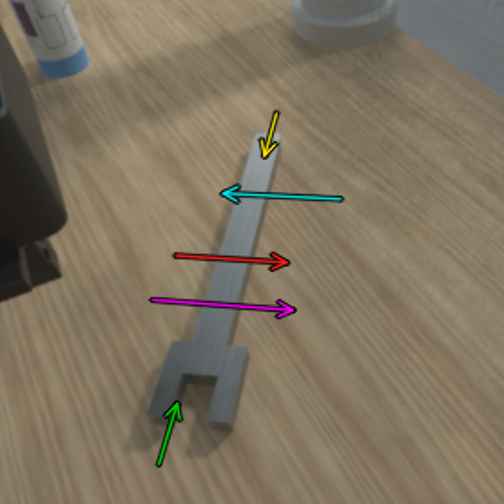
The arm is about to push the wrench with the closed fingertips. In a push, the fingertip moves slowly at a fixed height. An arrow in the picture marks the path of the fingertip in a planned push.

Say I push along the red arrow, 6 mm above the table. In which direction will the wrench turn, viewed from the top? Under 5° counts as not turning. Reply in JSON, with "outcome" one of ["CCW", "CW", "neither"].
{"outcome": "CW"}
